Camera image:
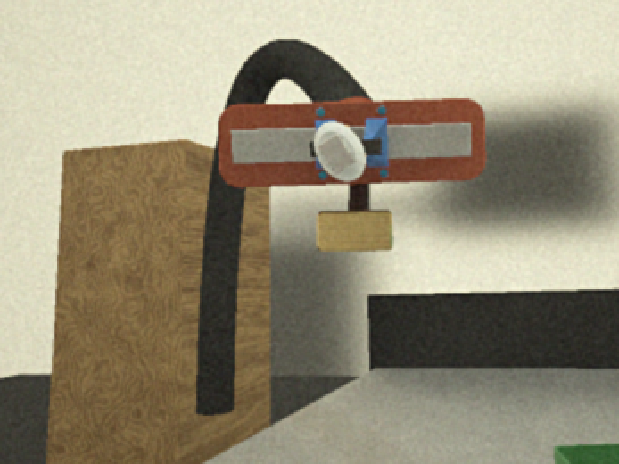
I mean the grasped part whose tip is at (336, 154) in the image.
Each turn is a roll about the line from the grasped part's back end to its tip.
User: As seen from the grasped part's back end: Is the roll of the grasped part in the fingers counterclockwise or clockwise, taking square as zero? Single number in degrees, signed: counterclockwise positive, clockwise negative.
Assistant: -30.3
